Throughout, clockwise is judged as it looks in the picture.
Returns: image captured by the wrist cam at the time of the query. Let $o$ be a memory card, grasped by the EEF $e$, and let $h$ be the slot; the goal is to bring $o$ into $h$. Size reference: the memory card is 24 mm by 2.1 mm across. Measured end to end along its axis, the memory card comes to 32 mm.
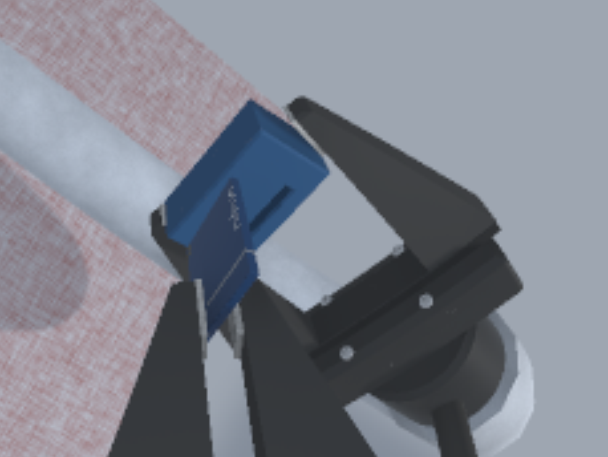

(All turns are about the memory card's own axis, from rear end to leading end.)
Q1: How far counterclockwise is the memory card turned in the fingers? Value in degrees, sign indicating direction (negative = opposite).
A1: -25
